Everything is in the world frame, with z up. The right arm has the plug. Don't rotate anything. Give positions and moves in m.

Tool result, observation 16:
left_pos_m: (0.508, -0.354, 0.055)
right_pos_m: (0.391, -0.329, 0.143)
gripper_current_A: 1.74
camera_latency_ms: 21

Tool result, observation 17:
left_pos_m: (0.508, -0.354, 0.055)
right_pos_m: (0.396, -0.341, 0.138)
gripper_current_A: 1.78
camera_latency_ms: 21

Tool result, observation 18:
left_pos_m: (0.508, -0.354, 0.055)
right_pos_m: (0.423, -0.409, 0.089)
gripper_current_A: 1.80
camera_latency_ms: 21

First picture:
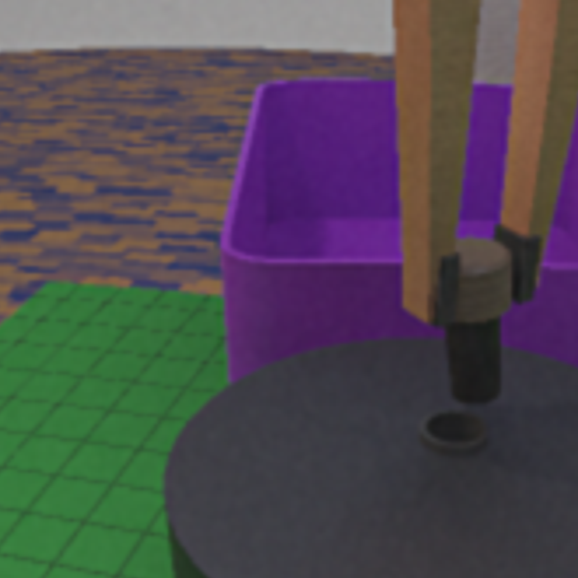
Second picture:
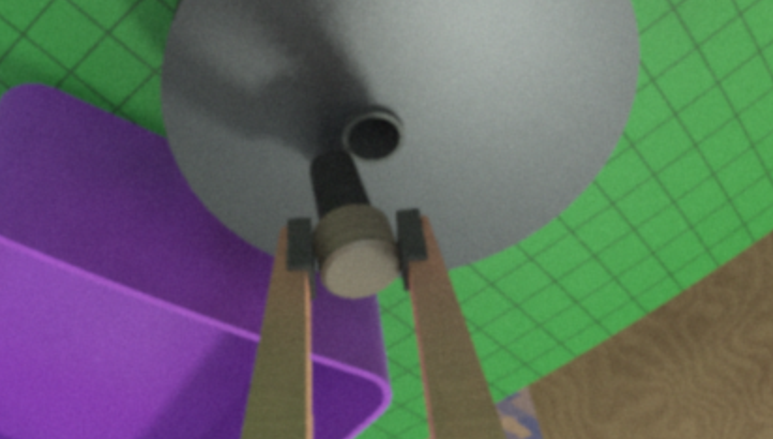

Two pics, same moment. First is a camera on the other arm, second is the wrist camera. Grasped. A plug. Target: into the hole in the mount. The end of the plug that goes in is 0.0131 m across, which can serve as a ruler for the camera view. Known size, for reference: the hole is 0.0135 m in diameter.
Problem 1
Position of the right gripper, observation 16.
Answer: (0.391, -0.329, 0.143)
